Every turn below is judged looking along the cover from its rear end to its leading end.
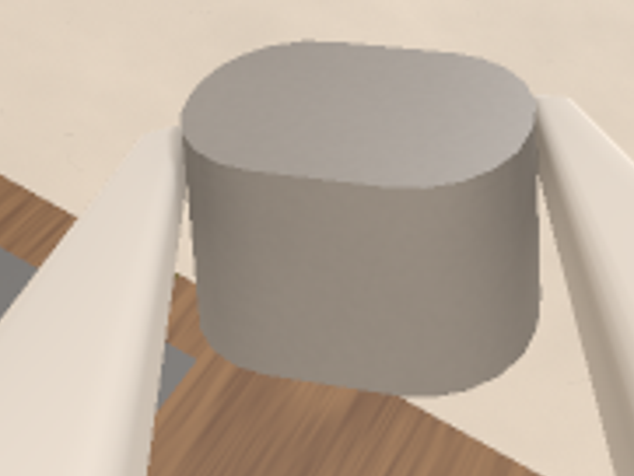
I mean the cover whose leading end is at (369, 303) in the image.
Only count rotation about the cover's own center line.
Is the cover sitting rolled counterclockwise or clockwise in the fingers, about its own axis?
Clockwise
